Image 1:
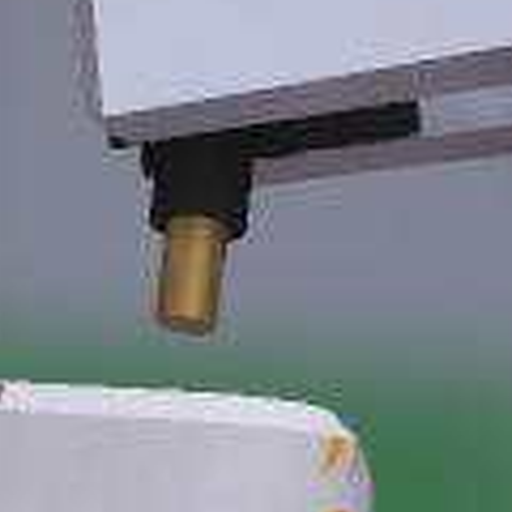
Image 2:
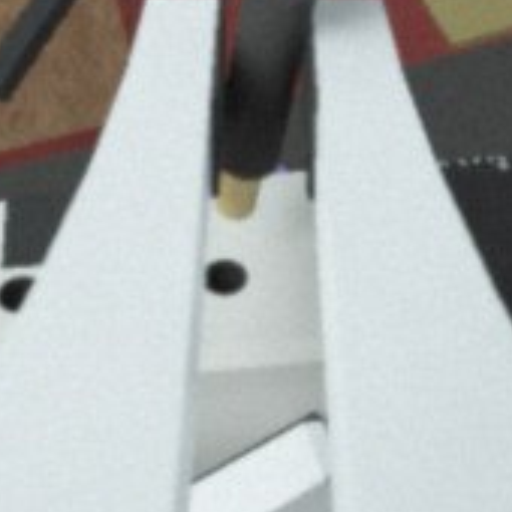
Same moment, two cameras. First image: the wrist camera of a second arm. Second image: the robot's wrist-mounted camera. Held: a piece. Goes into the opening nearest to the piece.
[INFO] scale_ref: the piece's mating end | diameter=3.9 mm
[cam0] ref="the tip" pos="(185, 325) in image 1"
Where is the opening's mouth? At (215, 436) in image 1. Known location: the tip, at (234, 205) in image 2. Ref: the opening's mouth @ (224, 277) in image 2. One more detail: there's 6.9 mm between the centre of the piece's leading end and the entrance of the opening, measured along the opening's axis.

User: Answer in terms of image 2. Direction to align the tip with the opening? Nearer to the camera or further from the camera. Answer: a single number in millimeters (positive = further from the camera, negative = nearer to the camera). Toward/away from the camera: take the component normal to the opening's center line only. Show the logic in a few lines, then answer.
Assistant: Image 2: tip at (234, 205), opening at (224, 277)
Image 1: tip at (185, 325), opening at (215, 436)
Let g be the gap along the axis, d the offset away from image 2's camera, and s the offset to the right in image 2
s ≈ 1.0 mm
In image 2 it looks 6.5 mm out along the axis: 0.66 g + 0.75 d = 6.5
In image 1 it looks 6.7 mm out along the axis: 1.0 g - 0.02 d - 0.08 s = 6.7
Solving: g = 6.8 mm, d = 2.7 mm
Answer: -2.7
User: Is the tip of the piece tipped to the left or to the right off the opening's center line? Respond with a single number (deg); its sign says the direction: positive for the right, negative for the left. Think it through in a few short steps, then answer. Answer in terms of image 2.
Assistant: Tip at (234, 205)
20 mm back along its center line: (269, 42)
If it were straight, that would be at (234, 38)
The difference has a component of 35.3 px to the right
At about 11.63 px/mm, that's 35.3 / 11.63 = 3.0 mm
Its back end leans asin(3.0 / 20) = 9° that way, so its tip points to the left
Answer: -9
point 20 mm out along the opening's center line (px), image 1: (238, 111)
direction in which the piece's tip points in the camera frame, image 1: [-0.13, 0.97, -0.19]
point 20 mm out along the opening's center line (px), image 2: (223, 119)
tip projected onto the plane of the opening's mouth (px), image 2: (234, 256)
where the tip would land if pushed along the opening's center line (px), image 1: (177, 435)
